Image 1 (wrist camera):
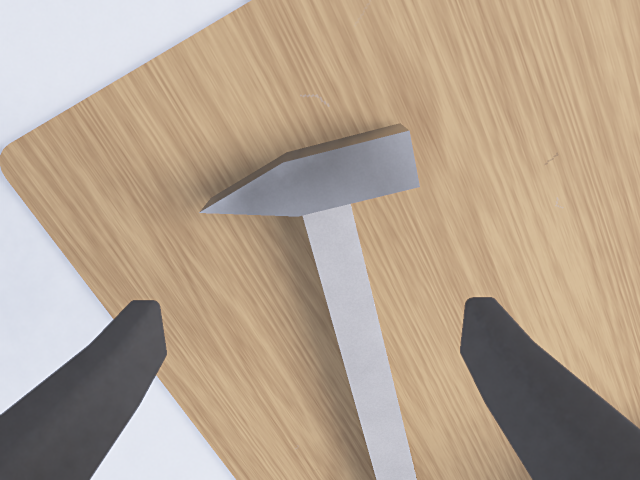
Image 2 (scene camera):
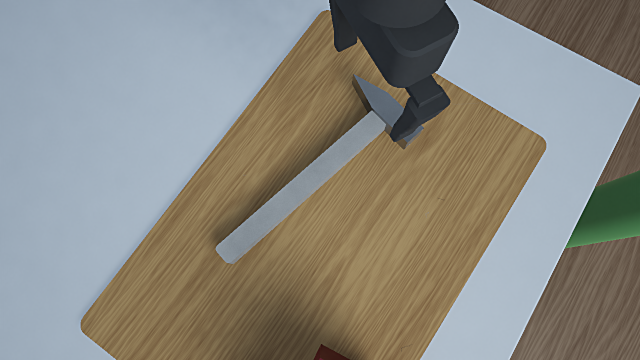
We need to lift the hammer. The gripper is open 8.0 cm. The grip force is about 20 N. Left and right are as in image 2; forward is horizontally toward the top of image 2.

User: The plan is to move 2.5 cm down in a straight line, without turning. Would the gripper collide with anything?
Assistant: No.
